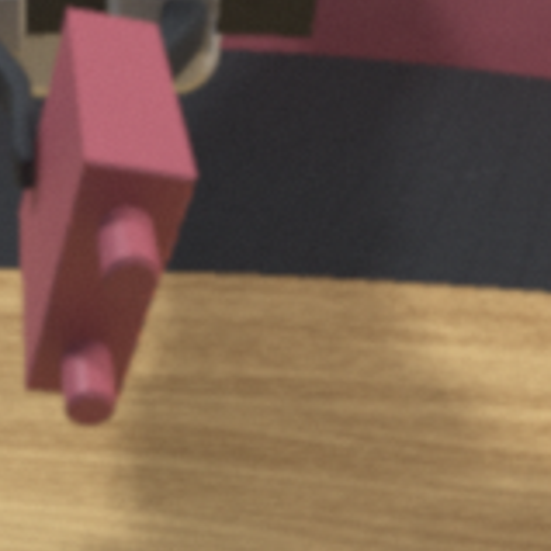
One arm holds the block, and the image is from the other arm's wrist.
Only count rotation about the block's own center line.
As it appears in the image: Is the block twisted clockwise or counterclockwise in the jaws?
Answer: clockwise
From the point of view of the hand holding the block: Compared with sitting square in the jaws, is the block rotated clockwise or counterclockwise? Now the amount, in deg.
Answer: 12° counterclockwise
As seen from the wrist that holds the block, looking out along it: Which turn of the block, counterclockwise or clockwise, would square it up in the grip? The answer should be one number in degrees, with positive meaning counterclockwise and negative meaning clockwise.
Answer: -12
